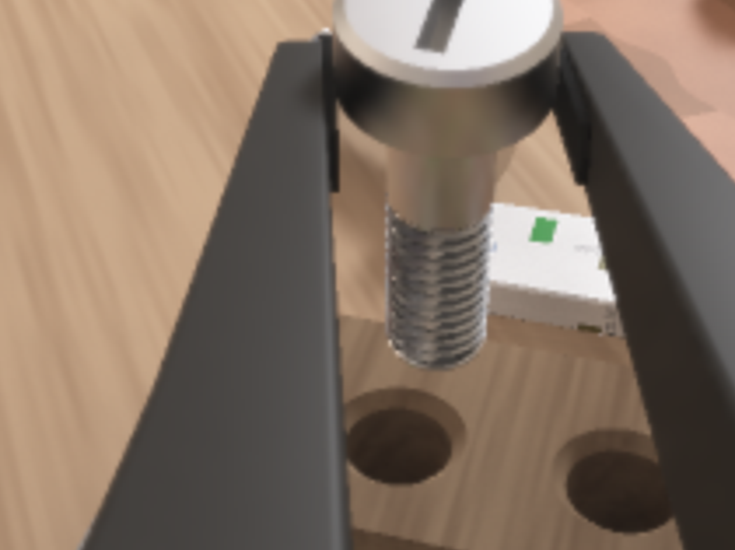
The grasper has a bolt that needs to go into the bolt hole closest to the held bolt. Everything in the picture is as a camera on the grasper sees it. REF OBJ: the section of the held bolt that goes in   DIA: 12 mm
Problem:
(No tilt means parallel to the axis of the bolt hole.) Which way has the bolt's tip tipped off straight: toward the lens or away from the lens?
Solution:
Away from the lens, by 11°.

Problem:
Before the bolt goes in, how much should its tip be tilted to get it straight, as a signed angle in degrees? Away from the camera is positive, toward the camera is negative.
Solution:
-11°

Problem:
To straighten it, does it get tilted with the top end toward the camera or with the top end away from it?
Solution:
Top away

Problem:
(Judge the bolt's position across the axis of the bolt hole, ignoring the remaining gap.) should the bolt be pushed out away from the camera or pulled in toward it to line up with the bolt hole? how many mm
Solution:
pushed out away from the camera, 2 mm

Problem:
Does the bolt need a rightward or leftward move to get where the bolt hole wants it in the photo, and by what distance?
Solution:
Leftward, 4 mm

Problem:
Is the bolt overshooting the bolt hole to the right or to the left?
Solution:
right
